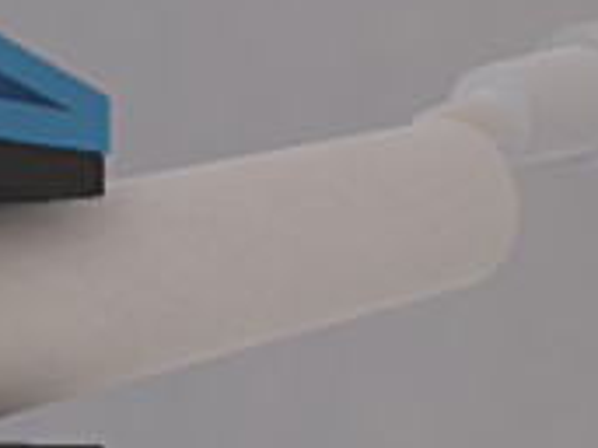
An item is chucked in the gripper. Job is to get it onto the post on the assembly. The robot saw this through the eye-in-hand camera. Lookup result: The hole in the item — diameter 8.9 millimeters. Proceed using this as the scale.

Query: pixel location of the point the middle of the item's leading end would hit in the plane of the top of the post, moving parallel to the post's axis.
[470, 198]

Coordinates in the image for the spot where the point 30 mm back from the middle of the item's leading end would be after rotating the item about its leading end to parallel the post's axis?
[140, 278]

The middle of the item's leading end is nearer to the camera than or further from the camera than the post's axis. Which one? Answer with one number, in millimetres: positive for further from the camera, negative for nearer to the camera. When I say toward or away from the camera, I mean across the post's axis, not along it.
-3

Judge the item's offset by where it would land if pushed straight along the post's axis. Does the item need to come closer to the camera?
No.

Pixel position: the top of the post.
[424, 130]

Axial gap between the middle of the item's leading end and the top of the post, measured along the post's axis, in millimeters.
2 mm

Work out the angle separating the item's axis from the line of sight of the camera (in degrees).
39°

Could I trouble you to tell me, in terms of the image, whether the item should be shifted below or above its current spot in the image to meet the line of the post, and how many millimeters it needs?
Above, 5 mm

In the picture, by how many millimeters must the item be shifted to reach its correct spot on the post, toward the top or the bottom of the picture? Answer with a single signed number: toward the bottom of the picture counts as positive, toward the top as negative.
-5 mm

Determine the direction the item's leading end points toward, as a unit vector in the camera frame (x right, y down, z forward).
[0.68, -0.21, 0.70]

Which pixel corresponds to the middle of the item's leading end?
[452, 202]

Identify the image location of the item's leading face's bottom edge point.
[469, 284]

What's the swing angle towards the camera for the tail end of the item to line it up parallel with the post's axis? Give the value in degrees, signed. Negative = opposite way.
0

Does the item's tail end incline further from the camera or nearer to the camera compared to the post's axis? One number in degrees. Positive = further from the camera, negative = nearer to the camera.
0
